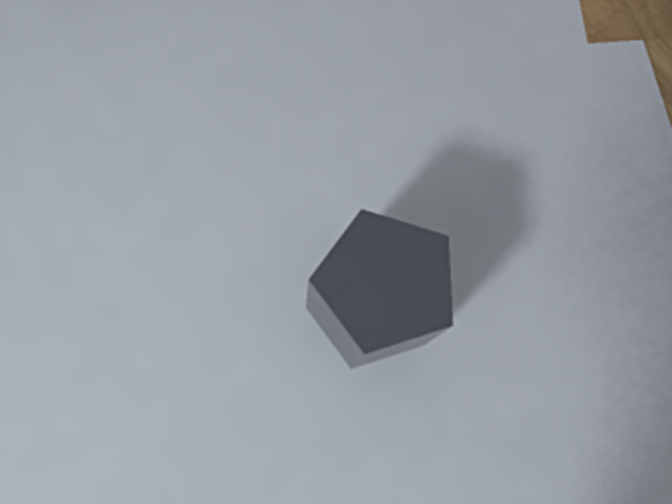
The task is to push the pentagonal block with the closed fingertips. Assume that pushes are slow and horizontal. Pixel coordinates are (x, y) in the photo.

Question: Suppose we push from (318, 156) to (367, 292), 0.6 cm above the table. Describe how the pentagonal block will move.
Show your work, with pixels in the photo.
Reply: In the photo, it goes mostly down.
The center of mass is at (377, 295). Projected to the push's height, it's at (372, 304).
The push's line passes through the center of mass.
Pushing down, through the center of mass, slides it with almost no turn.
Answer: It slides along with almost no turn.
